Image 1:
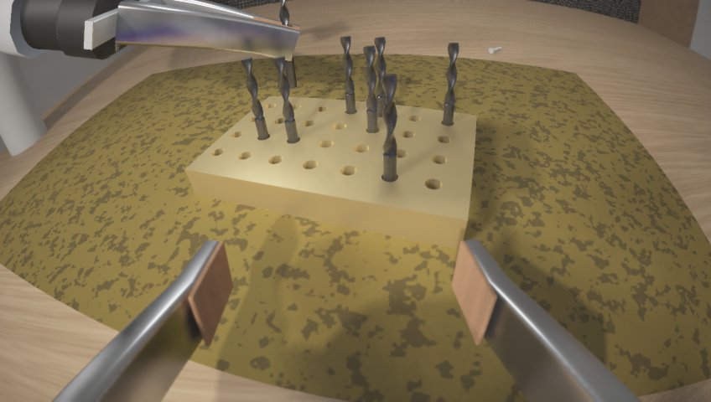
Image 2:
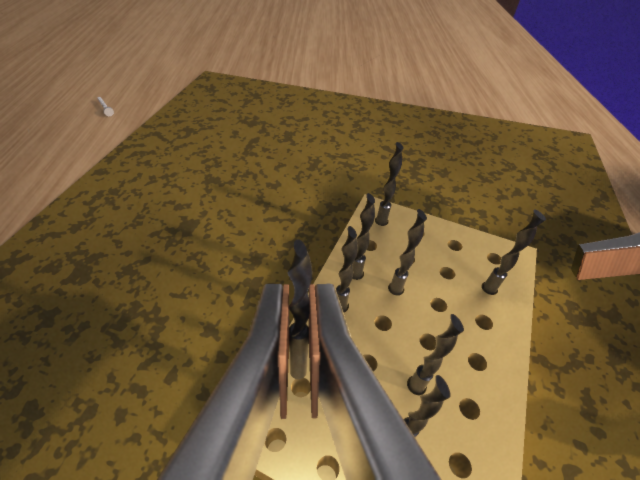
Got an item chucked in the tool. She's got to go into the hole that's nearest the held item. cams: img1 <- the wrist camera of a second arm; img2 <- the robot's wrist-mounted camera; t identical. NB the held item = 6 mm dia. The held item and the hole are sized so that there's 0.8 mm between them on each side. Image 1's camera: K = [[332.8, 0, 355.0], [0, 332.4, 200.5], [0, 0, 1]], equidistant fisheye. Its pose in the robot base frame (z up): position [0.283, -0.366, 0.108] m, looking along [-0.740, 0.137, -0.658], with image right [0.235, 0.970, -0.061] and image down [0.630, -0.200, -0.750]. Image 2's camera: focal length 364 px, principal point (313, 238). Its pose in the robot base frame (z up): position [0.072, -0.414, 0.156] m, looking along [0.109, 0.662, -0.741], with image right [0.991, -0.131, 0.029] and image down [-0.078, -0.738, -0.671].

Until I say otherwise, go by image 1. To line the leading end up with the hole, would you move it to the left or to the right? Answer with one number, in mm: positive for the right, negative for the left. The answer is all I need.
-0.4

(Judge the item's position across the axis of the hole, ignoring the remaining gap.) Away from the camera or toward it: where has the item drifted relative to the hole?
Away from it

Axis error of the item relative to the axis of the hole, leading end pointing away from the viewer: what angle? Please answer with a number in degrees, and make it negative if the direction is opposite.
1

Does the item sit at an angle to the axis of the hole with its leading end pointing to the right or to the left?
left
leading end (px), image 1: (292, 87)
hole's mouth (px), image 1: (295, 107)
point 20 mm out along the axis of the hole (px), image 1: (290, 79)
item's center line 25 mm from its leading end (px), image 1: (288, 51)
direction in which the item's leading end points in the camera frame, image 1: [0.03, 0.75, 0.66]
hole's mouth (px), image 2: (301, 387)
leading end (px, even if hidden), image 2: (298, 371)
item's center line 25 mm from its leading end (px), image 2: (298, 335)
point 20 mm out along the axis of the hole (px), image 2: (301, 365)
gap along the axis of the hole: 13.8 mm
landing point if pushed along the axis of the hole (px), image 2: (298, 386)
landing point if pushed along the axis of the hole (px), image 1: (295, 106)
